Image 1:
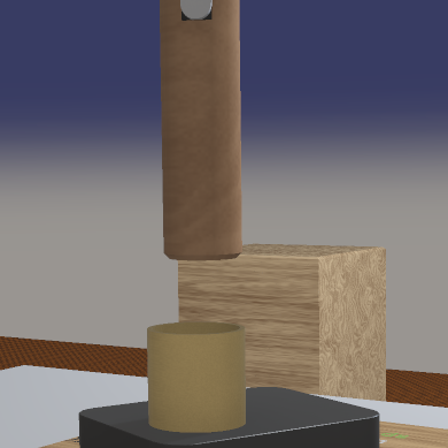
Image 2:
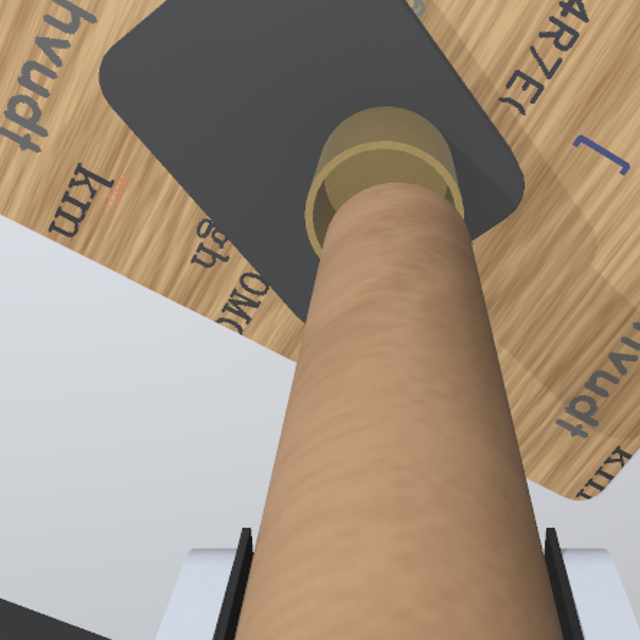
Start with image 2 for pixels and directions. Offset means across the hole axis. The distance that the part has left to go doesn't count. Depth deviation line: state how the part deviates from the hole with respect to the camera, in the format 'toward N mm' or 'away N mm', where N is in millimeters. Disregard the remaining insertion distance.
toward 3.2 mm
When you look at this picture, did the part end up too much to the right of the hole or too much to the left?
right
